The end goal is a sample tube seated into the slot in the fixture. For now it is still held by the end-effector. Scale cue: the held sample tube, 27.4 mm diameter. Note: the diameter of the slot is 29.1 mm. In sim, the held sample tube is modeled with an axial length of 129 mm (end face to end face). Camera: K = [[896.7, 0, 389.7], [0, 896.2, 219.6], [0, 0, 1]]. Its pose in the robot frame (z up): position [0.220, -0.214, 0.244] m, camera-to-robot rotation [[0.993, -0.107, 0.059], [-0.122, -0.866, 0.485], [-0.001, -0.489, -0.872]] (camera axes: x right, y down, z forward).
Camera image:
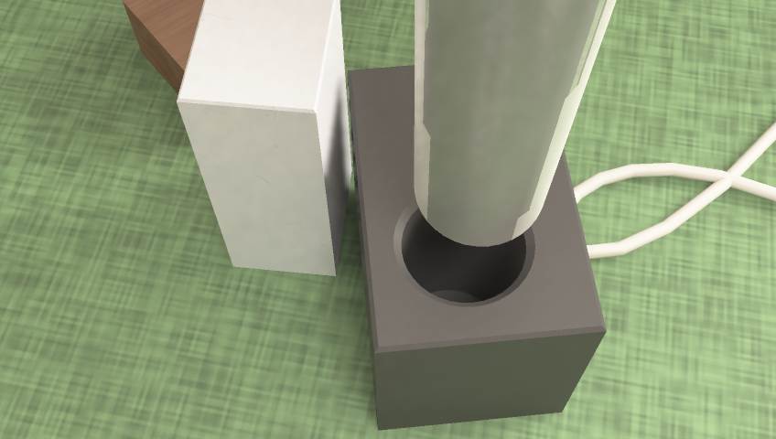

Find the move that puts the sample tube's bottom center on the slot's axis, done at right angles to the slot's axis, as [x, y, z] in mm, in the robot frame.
[-1.7, -0.7, 0.0]
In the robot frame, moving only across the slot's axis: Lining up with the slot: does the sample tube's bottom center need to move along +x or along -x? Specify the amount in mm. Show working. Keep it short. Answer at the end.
Move right ≈ -1.4 mm, along [0.95, -0.30, 0.00]
Move to the far side ≈ -1.2 mm, along [0.30, 0.95, 0.00]
x: -1.4 × 0.95 + -1.2 × 0.3 = -1.7 mm
=> -x, 1.7 mm
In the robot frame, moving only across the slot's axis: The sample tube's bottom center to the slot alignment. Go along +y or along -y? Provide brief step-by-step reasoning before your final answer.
Move right ≈ -1.4 mm, along [0.95, -0.30, 0.00]
Move to the far side ≈ -1.2 mm, along [0.30, 0.95, 0.00]
y: -1.4 × -0.3 + -1.2 × 0.95 = -0.7 mm
=> -y
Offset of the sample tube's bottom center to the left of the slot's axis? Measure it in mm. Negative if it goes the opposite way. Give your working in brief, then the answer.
Bottom at (479, 186), slot at (464, 241)
Gap along the axis ≈ 23.1 mm
Pushed straight in, it lands at (470, 238)
Its miss has a component of 6.0 px right
Scale that way ≈ 4.34 px/mm
Offset = 6.0 / 4.34 = 1.4 mm
=> -1.4
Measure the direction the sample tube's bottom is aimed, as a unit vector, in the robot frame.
[0.04, 0.13, -0.99]
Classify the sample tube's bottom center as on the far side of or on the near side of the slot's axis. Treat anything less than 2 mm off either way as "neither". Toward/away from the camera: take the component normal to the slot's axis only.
neither
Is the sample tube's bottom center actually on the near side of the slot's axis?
No
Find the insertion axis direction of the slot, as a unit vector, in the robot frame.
[0.00, 0.00, -1.00]
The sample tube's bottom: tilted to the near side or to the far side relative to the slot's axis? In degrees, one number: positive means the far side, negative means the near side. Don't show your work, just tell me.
+8
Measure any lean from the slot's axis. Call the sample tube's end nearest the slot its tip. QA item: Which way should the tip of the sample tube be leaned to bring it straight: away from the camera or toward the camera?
The tip should be leaned 8° toward the camera.
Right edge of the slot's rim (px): (526, 252)
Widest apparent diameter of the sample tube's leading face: 118 px
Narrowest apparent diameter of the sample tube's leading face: 107 px
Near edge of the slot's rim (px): (455, 298)
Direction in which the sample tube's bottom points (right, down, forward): [0.02, 0.36, 0.93]
